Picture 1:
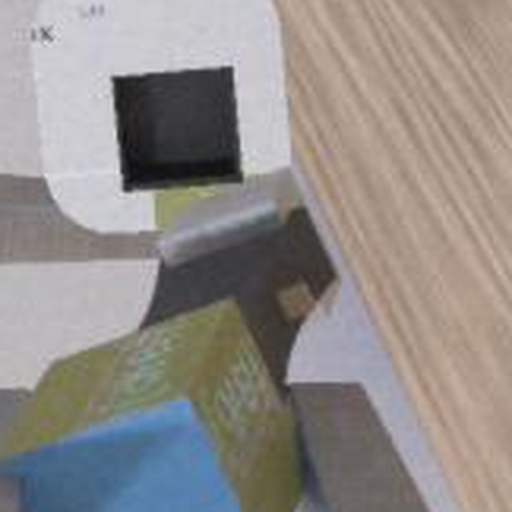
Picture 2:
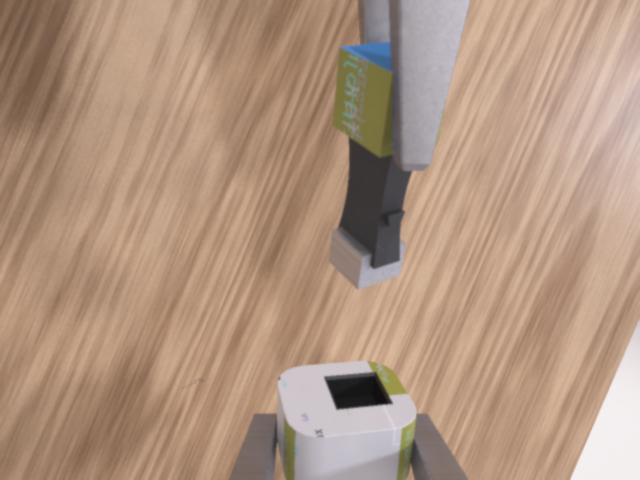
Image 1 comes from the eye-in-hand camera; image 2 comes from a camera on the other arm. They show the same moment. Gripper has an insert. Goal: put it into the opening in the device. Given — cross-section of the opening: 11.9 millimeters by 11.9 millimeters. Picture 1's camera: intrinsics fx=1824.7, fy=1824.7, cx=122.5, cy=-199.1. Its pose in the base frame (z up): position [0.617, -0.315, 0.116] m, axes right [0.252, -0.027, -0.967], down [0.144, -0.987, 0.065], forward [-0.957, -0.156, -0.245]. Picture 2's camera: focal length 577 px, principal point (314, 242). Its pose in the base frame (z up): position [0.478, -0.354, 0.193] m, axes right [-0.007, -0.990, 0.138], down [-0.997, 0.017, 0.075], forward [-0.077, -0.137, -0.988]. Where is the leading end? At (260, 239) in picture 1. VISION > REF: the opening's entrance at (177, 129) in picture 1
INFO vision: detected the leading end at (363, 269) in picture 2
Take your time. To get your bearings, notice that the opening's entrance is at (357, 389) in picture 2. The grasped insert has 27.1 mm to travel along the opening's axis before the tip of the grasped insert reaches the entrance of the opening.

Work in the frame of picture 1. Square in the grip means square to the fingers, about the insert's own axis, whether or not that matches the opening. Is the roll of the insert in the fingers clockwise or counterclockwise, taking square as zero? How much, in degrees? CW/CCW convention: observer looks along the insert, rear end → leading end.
counterclockwise, 26°

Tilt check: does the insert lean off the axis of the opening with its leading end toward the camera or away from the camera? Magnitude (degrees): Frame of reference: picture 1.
0°

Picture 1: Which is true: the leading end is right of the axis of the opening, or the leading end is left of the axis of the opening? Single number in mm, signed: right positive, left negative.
7.6

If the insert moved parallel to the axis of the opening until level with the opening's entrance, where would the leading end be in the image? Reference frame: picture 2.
(356, 371)

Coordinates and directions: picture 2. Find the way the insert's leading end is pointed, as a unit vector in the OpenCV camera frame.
[-0.07, 0.83, 0.55]

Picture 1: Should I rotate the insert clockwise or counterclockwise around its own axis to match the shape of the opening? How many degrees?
clockwise, 21°

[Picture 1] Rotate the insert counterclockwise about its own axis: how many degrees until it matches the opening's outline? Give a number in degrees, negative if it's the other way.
-21

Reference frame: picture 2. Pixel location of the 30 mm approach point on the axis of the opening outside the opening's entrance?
(365, 271)

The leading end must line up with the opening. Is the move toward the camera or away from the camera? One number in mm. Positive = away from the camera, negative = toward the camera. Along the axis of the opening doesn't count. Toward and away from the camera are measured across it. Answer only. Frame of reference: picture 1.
-1.9

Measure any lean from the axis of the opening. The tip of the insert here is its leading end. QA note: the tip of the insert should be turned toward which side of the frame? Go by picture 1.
Left

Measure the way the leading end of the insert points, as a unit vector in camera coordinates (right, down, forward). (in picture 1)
[0.26, -0.17, 0.95]

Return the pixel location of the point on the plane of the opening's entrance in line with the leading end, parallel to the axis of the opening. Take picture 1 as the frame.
(248, 141)

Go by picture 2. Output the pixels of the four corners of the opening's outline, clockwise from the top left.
(326, 377), (374, 373), (389, 402), (338, 407)

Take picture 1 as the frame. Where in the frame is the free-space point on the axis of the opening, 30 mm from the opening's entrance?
(179, 238)

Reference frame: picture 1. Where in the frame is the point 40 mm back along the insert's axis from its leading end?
(158, 456)

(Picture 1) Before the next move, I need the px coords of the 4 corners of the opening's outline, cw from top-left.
(117, 81), (227, 72), (237, 177), (128, 186)
